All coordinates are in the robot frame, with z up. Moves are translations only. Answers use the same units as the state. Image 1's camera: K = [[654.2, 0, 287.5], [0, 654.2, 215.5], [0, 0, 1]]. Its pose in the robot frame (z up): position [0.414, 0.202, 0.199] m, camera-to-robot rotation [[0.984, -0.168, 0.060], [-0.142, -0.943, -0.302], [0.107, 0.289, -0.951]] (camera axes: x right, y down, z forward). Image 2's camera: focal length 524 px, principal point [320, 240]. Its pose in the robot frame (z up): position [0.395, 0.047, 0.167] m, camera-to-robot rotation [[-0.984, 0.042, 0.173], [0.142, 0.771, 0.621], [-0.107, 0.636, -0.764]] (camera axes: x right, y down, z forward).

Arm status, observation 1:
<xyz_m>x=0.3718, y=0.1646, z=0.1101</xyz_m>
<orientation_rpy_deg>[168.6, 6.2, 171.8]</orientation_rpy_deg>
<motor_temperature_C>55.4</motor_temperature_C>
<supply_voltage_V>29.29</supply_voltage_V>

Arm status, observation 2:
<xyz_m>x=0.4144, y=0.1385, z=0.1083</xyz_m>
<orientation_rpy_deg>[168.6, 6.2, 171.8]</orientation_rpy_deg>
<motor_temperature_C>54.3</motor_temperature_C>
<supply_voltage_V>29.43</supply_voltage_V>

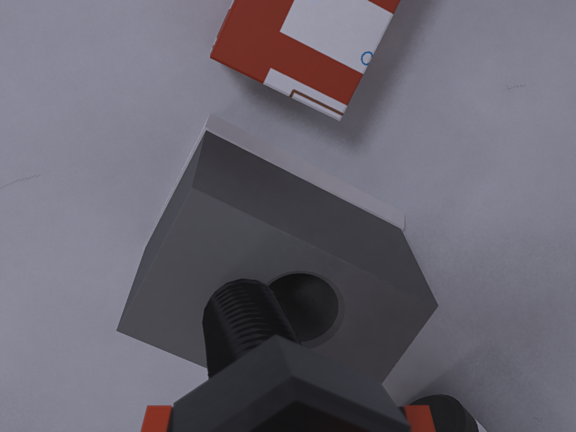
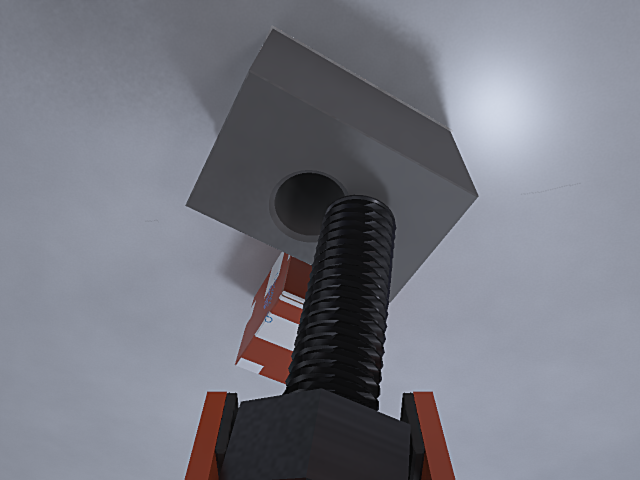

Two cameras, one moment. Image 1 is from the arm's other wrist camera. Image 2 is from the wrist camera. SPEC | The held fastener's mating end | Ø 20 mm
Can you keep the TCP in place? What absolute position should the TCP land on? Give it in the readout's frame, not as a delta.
x=0.4144, y=0.1385, z=0.1083

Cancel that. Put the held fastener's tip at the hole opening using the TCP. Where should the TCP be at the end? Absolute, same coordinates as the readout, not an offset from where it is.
x=0.4281, y=0.1357, z=0.1051
